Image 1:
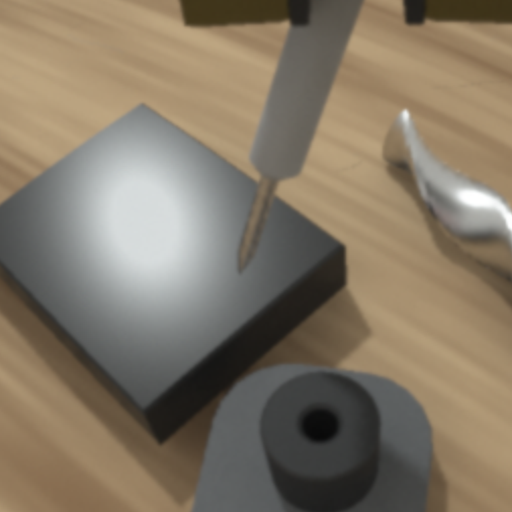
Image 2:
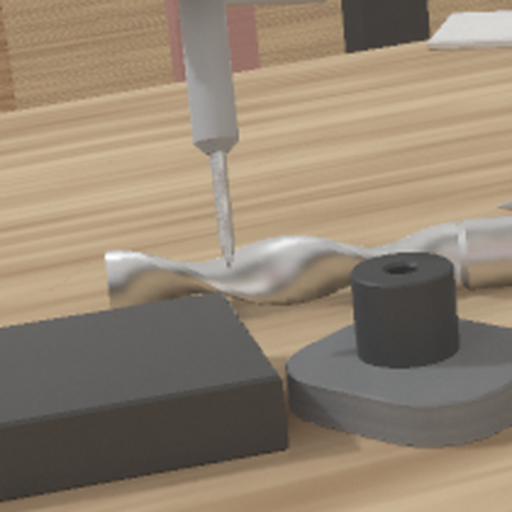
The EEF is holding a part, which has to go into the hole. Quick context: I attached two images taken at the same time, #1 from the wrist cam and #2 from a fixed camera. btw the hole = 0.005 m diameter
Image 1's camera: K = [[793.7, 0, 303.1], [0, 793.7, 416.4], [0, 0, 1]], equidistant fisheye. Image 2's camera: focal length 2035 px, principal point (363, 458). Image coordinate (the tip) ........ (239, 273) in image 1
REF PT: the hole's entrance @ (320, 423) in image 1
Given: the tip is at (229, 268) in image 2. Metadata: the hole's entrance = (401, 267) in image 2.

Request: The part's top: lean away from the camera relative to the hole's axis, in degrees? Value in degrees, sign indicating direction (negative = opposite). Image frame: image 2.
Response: +25
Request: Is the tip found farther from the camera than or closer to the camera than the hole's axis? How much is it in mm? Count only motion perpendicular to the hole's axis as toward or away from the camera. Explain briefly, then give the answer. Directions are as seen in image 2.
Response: Image 2: tip at (229, 268), hole at (401, 267)
Image 1: tip at (239, 273), hole at (320, 423)
Let g be the gap along the axis, d the offset away from image 2's camera, and s the offset to the right in image 2
s ≈ -26.7 mm
In image 2 it looks 2.1 mm out along the axis: 0.95 g + 0.31 d + 0.01 s = 2.1
In image 1 it looks -9.5 mm across the axis (right is positive): 0.89 d + 0.46 s = -9.5
Solving: g = 1.5 mm, d = 3.1 mm
So: farther, 3.1 mm
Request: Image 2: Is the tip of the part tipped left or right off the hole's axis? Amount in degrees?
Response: right, 1 degree
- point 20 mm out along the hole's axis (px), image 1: (312, 344)
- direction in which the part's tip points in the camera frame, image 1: [-0.29, 0.62, 0.73]
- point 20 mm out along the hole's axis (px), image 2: (392, 142)
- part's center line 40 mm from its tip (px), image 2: (202, 15)
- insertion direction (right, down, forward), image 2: [0.08, 0.91, 0.40]
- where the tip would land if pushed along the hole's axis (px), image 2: (230, 277)
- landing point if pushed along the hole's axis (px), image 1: (241, 279)
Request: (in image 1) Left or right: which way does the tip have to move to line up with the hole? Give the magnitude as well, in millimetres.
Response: right, 7.5 mm
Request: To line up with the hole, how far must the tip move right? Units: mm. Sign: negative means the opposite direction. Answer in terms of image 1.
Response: +7.5
